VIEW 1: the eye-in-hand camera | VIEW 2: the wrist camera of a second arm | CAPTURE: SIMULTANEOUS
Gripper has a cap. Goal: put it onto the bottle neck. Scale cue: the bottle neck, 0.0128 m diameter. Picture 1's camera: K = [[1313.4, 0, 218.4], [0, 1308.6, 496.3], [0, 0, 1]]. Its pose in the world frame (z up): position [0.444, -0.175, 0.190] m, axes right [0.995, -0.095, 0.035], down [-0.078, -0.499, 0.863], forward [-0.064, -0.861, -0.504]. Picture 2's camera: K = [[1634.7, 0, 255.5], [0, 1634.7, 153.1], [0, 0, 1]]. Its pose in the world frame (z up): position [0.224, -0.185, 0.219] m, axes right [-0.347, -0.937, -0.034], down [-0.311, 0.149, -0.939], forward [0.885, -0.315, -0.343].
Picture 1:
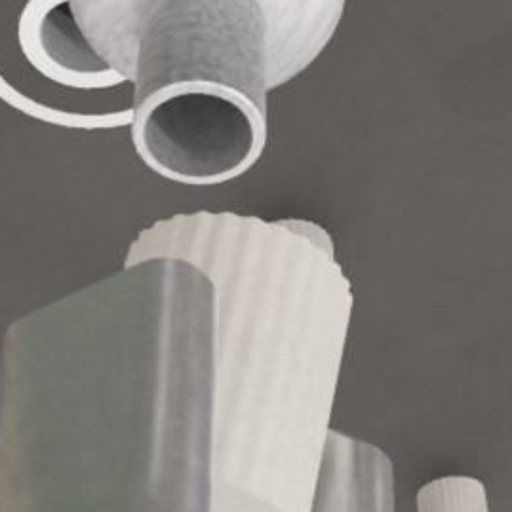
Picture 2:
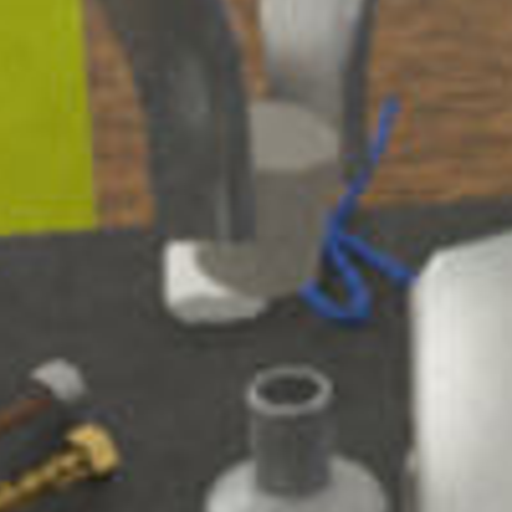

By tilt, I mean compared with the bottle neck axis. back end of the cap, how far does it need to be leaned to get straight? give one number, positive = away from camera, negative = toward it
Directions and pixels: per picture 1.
-8°
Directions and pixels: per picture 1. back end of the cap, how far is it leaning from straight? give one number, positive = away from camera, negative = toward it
+8°
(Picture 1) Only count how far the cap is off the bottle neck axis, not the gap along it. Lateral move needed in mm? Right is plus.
-4.1 mm
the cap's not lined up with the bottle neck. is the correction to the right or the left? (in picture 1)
to the left
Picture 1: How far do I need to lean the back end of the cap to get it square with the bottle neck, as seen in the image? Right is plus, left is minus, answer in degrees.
10°
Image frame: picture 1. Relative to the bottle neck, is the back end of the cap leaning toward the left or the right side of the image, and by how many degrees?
Toward the left side, 10 degrees
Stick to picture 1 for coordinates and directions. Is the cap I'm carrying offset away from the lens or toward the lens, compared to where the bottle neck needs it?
It's offset toward the lens.
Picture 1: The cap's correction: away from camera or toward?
Away from the camera.
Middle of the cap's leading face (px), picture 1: (238, 284)
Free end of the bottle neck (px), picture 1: (198, 136)
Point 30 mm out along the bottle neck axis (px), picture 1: (186, 386)
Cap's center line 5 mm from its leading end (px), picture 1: (226, 334)
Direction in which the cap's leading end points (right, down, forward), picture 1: [0.21, -0.89, 0.41]
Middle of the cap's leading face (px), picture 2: (255, 259)
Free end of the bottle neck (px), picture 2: (289, 389)
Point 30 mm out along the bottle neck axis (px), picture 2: (280, 217)
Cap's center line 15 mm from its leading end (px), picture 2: (267, 177)
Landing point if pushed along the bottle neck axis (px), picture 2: (262, 379)
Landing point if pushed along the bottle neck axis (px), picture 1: (242, 111)
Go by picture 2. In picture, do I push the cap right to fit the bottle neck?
Yes
